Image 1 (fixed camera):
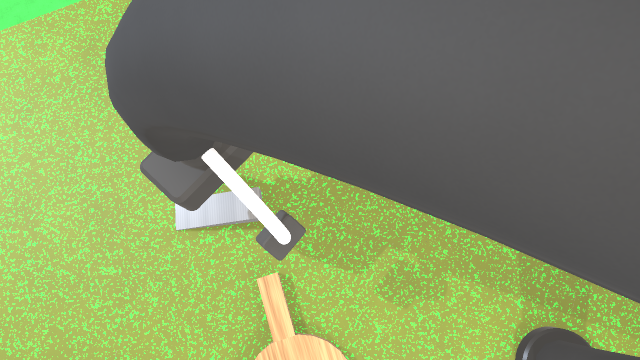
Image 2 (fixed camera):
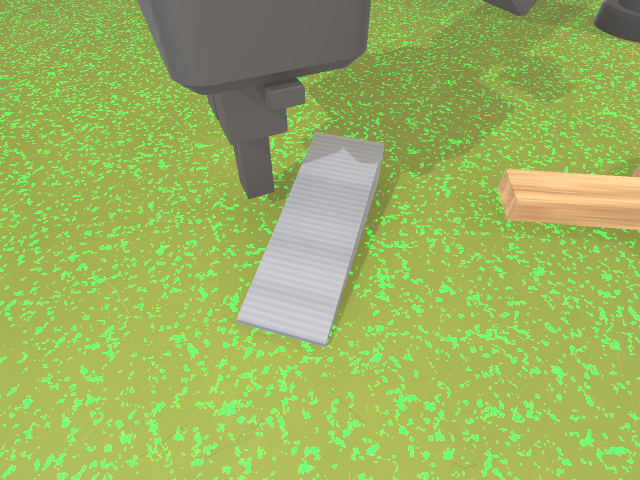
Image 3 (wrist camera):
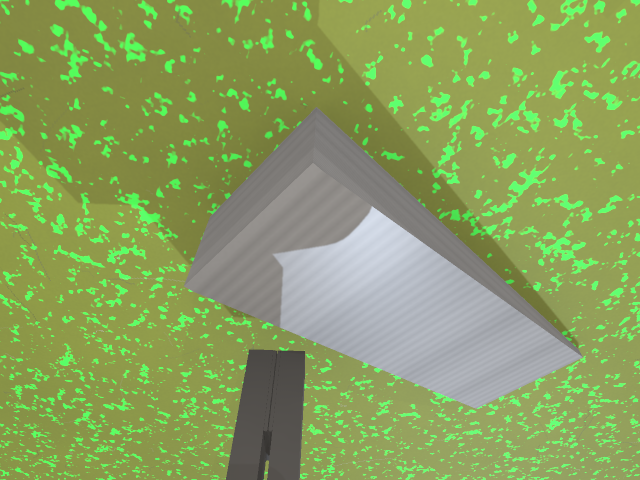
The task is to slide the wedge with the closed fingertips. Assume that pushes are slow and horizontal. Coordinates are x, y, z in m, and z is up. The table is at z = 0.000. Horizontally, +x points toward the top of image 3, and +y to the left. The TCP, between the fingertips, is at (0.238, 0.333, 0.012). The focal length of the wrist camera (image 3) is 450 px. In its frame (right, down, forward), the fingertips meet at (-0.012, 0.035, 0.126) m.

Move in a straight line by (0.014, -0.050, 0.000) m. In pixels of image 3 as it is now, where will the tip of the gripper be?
(468, 335)

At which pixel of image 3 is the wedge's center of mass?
(382, 284)

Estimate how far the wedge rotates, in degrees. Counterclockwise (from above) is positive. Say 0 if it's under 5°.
35
